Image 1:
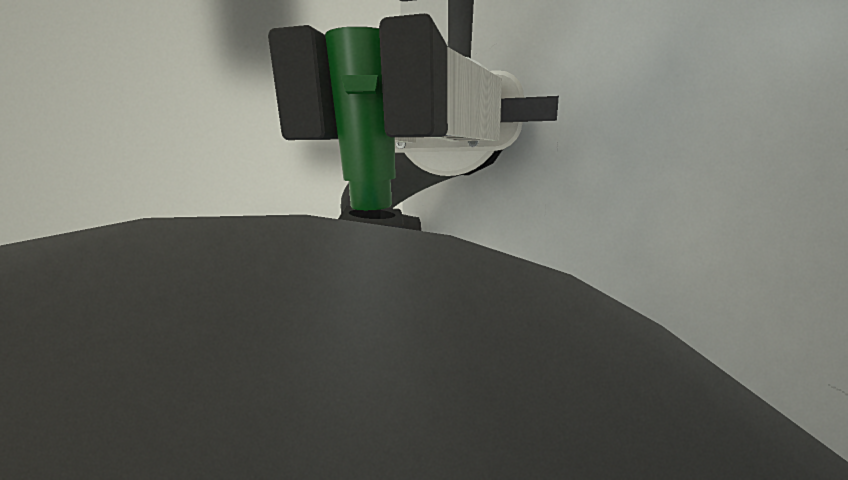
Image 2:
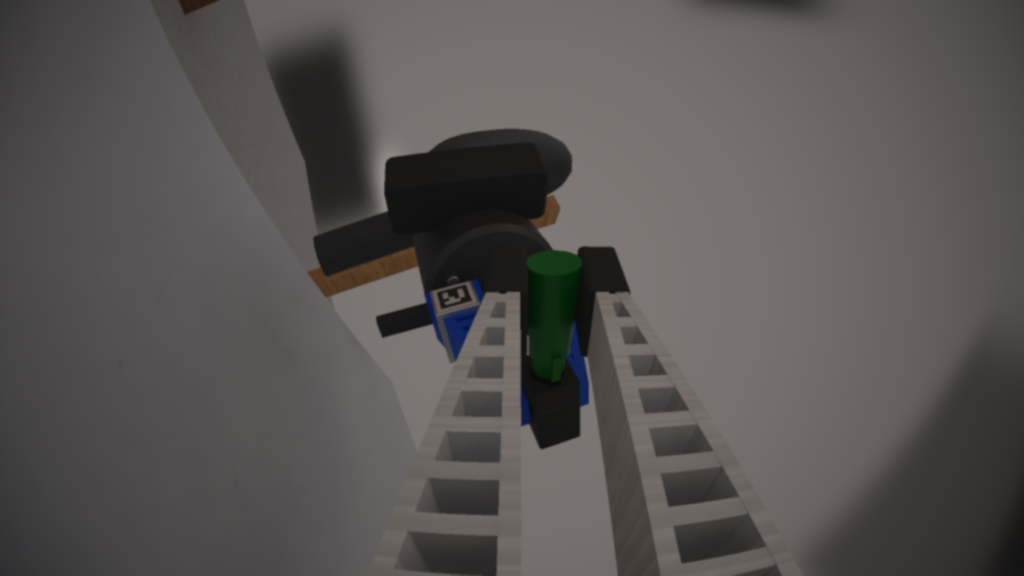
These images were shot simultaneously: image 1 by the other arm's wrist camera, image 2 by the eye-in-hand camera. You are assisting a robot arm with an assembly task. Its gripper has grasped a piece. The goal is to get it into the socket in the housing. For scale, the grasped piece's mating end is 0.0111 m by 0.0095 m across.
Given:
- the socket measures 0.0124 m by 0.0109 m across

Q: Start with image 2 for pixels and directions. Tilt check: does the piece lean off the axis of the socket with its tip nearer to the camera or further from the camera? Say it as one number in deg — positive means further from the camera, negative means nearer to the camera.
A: -1.4
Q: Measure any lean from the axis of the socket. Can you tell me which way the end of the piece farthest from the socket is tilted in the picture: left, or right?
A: Right
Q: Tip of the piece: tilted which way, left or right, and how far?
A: 6.1° to the left
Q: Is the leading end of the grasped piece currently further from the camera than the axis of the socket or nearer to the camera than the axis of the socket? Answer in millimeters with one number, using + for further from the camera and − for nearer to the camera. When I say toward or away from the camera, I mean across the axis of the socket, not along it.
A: -0.4
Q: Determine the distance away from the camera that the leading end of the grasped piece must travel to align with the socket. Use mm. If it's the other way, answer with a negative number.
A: 0.4
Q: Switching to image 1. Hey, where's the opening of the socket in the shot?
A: [372, 213]
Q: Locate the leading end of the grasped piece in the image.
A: [371, 206]
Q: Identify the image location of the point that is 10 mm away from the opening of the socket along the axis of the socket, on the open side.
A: [374, 170]
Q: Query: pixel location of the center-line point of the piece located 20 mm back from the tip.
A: [365, 115]
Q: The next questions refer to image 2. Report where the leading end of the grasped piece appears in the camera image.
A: [548, 367]
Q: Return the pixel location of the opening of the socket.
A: [547, 369]
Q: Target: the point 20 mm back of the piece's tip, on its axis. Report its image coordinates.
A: [551, 312]
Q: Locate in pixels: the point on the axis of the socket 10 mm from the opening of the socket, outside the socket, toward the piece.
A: [544, 345]
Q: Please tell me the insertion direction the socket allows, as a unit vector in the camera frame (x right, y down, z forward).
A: [0.11, 0.80, 0.59]
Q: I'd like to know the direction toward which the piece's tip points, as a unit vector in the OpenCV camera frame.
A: [0.00, 0.82, 0.57]
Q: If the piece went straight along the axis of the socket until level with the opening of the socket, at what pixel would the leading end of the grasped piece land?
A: [548, 370]
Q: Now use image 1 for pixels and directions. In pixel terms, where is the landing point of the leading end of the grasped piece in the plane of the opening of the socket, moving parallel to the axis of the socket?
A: [371, 213]
